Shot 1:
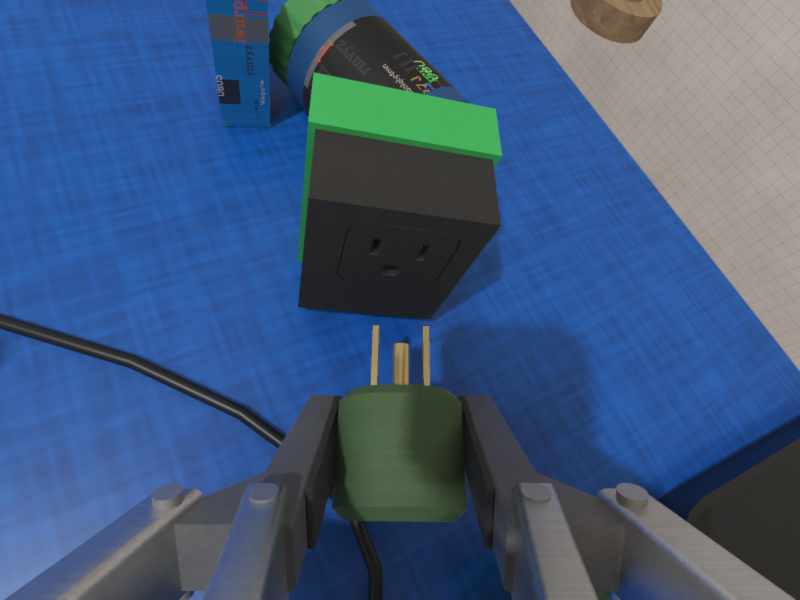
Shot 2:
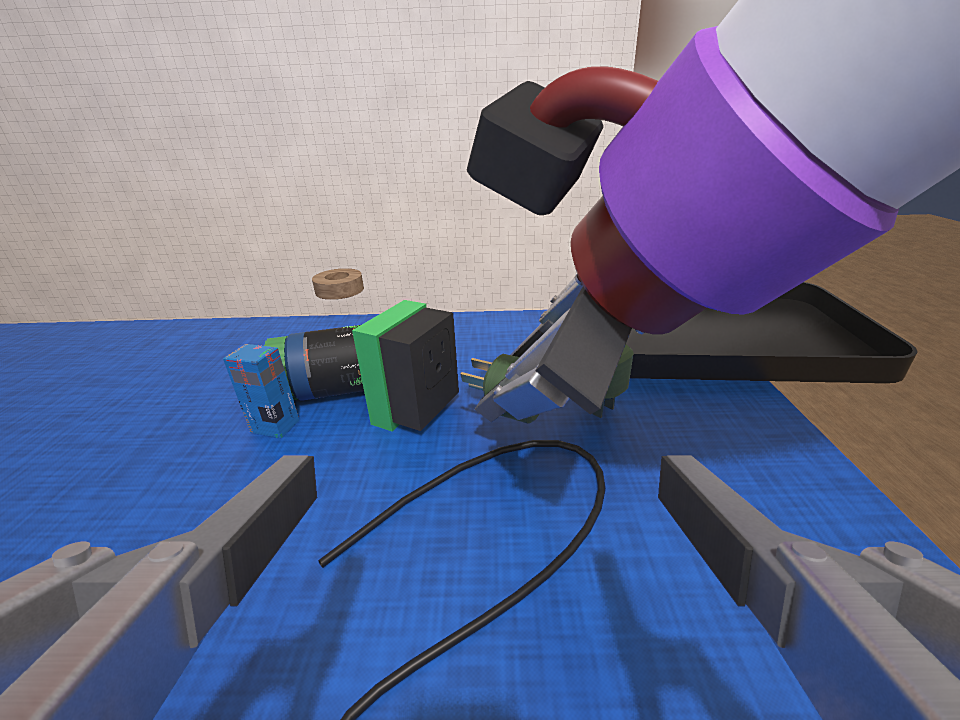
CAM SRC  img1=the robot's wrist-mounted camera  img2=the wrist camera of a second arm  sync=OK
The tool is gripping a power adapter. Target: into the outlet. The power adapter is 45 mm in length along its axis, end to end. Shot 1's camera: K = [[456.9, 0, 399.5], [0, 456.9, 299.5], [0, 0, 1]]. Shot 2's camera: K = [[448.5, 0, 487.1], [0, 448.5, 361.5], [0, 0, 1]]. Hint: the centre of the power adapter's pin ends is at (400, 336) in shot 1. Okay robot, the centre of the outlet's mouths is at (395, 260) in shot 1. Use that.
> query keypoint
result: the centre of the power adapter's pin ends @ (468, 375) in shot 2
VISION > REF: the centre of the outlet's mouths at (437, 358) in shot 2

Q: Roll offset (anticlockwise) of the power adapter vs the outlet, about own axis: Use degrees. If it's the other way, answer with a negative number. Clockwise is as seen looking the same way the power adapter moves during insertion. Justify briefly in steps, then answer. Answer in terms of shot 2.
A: Across its tip, its midline runs from (462, 383) to (473, 368)
Matched to the outlet, that would run from (462, 381) to (474, 370)
So it's rolled about 14° anticlockwise
Answer: +14
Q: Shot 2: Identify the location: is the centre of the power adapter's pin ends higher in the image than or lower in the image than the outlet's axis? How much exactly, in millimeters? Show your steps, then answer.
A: Tip at (468, 375), outlet at (437, 358)
Gap along the axis ≈ 18.1 mm
Pushed straight in, it lands at (442, 369)
Its miss has a component of 9.1 px toward the bottom of the picture
Scale that way ≈ 1.68 px/mm
Offset = 9.1 / 1.68 = 5.4 mm
Answer: lower, 5.4 mm
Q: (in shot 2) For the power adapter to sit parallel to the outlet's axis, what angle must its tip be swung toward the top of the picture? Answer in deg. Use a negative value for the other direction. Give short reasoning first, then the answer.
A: Tip at (468, 375)
10 mm back along its center line: (483, 379)
If it were straight, that would be at (483, 379)
The difference has a component of 0.2 px toward the bottom of the picture
At about 1.73 px/mm, that's 0.2 / 1.73 = 0.1 mm
Its tail end leans asin(0.1 / 10) = 1° that way, so its tip points toward the top of the picture
Answer: -1
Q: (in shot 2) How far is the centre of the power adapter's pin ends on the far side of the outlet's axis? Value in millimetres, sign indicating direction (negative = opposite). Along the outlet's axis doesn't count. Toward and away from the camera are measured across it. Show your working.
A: Shot 2: tip at (468, 375), outlet at (437, 358)
Shot 1: tip at (400, 336), outlet at (395, 260)
Let g be the gap along the axis, d the offset away from shot 2's camera, and s the offset downward in shot 2
s ≈ 5.5 mm
In shot 2 it looks 19.7 mm out along the axis: 0.86 g + 0.5 d - 0.01 s = 19.7
In shot 1 it looks 1.4 mm across the axis (right is positive): 0.67 d - 0.74 s = 1.4
Solving: g = 18.2 mm, d = 8.2 mm
Answer: +8.2
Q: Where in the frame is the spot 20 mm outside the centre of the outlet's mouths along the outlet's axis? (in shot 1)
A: (395, 329)
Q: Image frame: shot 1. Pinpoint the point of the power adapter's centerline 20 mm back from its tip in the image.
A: (400, 410)
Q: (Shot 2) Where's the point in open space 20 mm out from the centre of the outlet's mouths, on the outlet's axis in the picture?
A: (467, 365)
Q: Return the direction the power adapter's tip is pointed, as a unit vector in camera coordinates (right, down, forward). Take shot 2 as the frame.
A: [-0.88, -0.21, 0.42]
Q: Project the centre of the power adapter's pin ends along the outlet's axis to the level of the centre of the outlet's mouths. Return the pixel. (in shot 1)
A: (400, 277)
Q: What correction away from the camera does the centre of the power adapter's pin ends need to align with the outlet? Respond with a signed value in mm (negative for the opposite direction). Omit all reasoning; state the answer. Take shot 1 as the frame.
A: -9.7
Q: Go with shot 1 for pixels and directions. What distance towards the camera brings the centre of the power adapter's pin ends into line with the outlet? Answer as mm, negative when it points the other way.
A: +9.7
